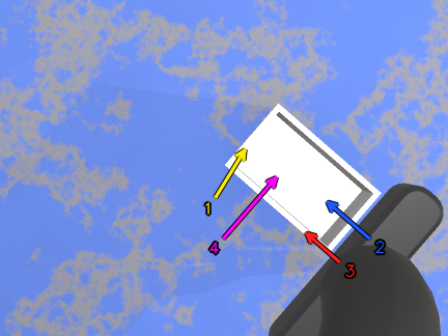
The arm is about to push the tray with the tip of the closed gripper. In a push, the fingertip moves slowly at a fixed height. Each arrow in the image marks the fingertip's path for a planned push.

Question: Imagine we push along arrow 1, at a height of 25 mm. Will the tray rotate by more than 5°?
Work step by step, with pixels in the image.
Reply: The push goes from [215, 196] to [244, 150].
In the image, it goes mostly up.
The center of mass is at [299, 177].
The push's line passes left of the center of mass.
Pushing up, left of the center of mass, turns it clockwise.
Answer: Yes
